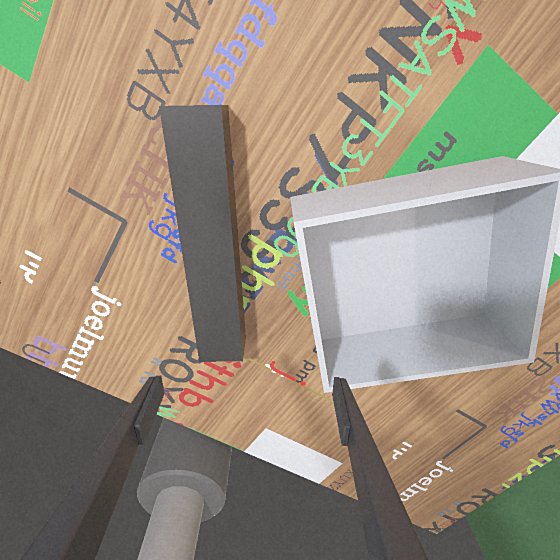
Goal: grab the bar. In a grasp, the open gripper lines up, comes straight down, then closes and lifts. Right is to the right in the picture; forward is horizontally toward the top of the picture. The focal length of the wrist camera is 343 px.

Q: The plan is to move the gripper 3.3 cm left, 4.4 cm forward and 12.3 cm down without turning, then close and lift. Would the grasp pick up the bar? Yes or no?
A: Yes
